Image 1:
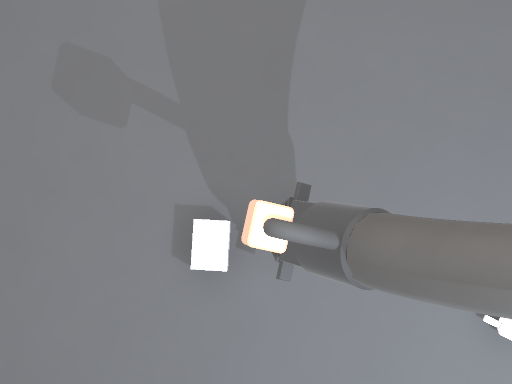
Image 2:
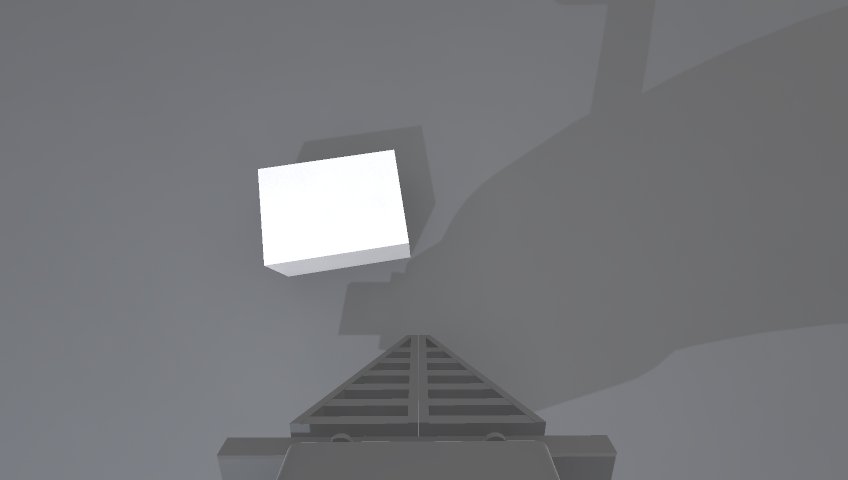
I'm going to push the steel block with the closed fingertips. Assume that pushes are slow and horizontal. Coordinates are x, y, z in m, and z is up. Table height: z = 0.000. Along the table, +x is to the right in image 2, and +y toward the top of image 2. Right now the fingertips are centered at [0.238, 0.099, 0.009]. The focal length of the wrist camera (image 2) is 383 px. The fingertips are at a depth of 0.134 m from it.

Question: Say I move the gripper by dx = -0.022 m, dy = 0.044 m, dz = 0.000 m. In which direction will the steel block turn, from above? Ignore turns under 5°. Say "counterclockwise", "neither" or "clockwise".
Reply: counterclockwise

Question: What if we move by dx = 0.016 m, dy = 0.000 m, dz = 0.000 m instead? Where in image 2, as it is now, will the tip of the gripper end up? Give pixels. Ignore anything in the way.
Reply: [464, 352]

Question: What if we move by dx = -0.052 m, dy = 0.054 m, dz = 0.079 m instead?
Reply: [132, 61]

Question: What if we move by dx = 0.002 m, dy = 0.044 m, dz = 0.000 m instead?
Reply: [424, 230]
